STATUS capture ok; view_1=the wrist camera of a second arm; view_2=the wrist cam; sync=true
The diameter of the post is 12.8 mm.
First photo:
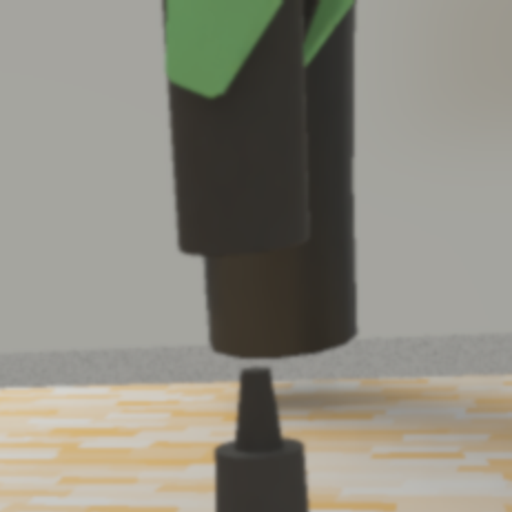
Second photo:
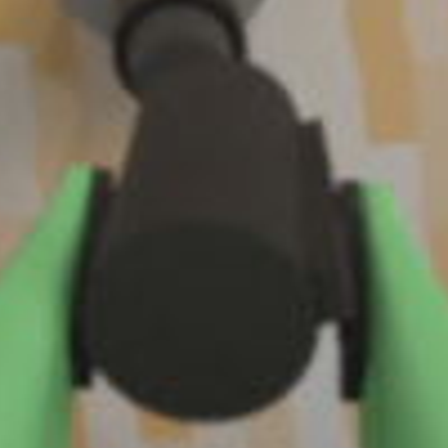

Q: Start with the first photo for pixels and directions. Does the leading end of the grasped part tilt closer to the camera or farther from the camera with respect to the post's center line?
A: Farther
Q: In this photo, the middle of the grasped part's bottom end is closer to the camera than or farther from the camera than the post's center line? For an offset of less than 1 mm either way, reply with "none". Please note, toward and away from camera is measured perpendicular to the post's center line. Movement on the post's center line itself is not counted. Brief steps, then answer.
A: The first photo: leading end at [243, 244], post at [255, 369]
The second photo: leading end at [218, 132], post at [185, 108]
Let g be the gap along the axis, d the offset away from the first photo's camera, and s the offset to the right in the first photo
s ≈ -0.9 mm
In the first photo it looks 16.0 mm out along the axis: 0.98 g + 0.17 d = 16.0
In the second photo it looks 2.9 mm across the axis (right is positive): 0.97 d + 0.25 s = 2.9
Solving: g = 15.8 mm, d = 3.2 mm
=> Farther
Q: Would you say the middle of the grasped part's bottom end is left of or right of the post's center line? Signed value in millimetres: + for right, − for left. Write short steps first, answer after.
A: Leading end at [243, 244], post at [255, 369]
Gap along the axis ≈ 15.7 mm
Pushed straight on, it lands at [248, 365]
Its miss has a component of 6.9 px left
Scale that way ≈ 7.9 px/mm
Offset = 6.9 / 7.9 = 0.9 mm
=> -0.9
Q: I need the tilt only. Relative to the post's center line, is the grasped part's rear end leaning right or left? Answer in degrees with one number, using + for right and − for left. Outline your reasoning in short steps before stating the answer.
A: Leading end at [243, 244]
10 mm back along its center line: [239, 164]
If it were straight, that would be at [239, 163]
The difference has a component of 0.1 px left
At about 8.2 px/mm, that's 0.1 / 8.2 = 0.0 mm
Its rear end leans asin(0.0 / 10) = 0° that way
=> 0
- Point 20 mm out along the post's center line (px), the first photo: [248, 210]
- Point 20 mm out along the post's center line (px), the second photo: [192, 164]
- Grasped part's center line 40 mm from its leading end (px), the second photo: [202, 304]
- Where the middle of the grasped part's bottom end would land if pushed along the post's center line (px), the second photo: [210, 91]
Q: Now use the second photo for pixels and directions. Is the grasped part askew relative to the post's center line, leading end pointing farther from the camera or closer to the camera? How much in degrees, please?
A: Closer, 1 degree
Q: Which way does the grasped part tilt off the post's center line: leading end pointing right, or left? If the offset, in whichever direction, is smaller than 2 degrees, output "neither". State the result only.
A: Right
